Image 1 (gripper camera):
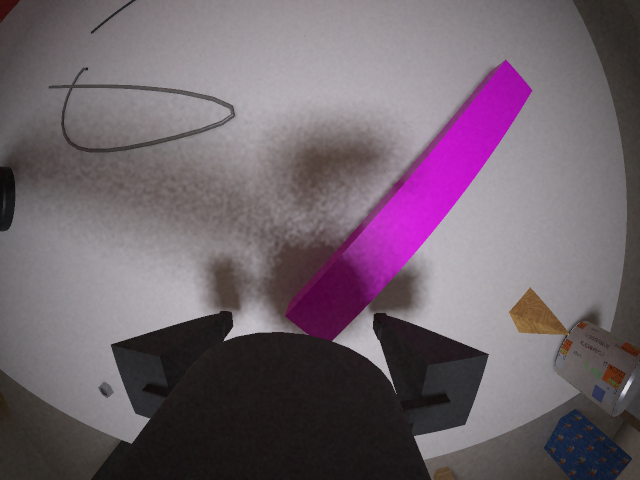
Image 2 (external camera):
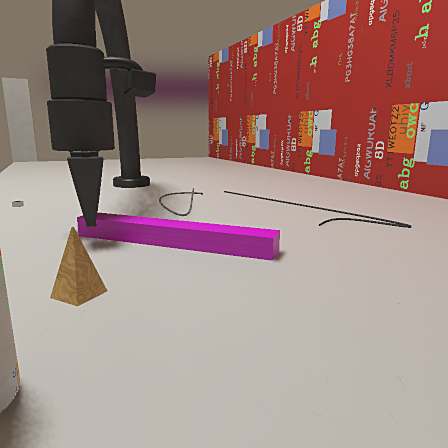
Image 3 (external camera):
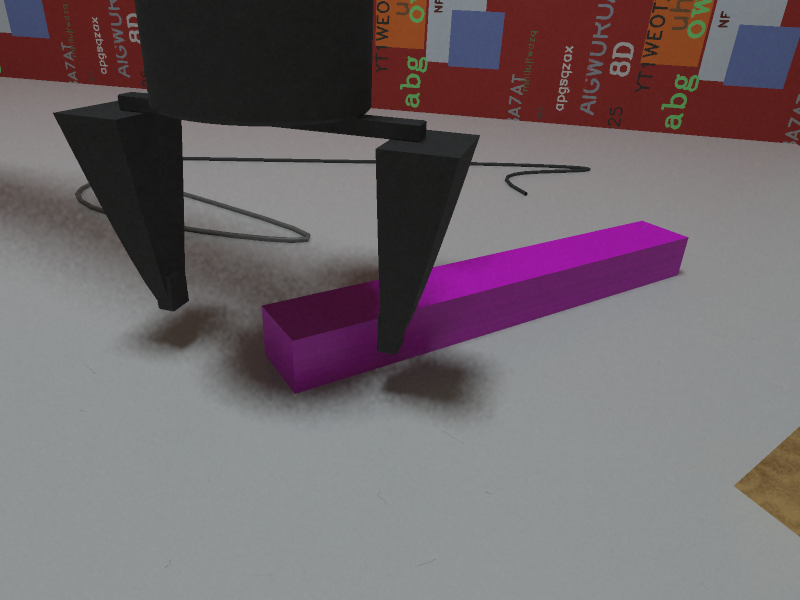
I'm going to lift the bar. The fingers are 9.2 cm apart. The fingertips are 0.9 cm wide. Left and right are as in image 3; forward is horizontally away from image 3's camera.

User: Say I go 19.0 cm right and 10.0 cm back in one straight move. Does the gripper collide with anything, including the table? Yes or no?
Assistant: Yes
